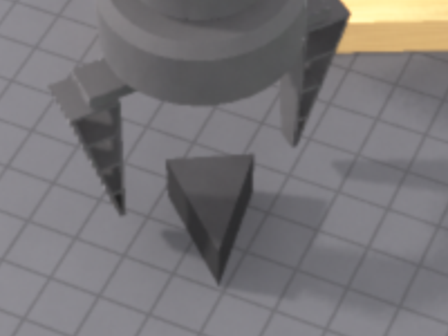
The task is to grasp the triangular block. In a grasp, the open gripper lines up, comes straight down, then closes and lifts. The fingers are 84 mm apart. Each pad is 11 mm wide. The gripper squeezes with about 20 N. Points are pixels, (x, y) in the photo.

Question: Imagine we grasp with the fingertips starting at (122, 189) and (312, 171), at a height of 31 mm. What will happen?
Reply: A finger catches its edge, and pushes it aside.
